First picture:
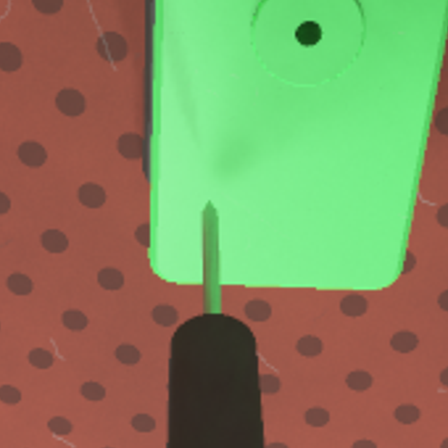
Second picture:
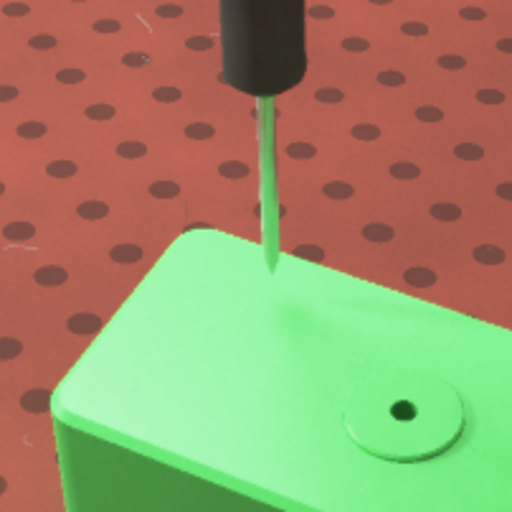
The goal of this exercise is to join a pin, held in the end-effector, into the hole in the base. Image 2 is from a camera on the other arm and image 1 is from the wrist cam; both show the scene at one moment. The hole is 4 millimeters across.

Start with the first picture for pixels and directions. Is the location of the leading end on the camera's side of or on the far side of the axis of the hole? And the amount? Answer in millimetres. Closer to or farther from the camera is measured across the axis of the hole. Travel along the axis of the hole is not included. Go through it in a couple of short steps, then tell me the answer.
The first picture: leading end at (209, 201), hole at (308, 33)
The second picture: leading end at (272, 274), hole at (403, 410)
Let g be the gap along the axis, d the offset away from the first picture's camera, and s the offset to the right in the first picture
s ≈ -18.0 mm
In the first picture it looks 21.0 mm out along the axis: 0.37 g + 0.92 d + 0.14 s = 21.0
In the second picture it looks 19.1 mm out along the axis: 0.67 g + 0.17 d - 0.72 s = 19.1
Solving: g = 3.0 mm, d = 24.4 mm
=> 24.4 mm to the far side
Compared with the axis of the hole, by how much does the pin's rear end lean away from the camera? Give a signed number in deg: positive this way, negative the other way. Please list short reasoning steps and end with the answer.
If it were straight, the pin would be seen about 30° from end-on
It's seen about 30° from end-on
Its rear end leans 30 - 30 = 0°
=> 0
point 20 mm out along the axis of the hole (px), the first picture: (322, 89)
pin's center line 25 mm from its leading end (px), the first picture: (211, 290)
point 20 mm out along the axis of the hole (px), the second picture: (406, 307)
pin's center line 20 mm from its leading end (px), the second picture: (268, 170)
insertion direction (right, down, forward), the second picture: [0.02, 0.77, 0.64]
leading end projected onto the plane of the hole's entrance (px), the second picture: (272, 288)
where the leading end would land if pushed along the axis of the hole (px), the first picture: (209, 192)
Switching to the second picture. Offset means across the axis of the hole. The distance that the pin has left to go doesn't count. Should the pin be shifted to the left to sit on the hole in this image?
No
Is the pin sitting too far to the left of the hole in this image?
Yes
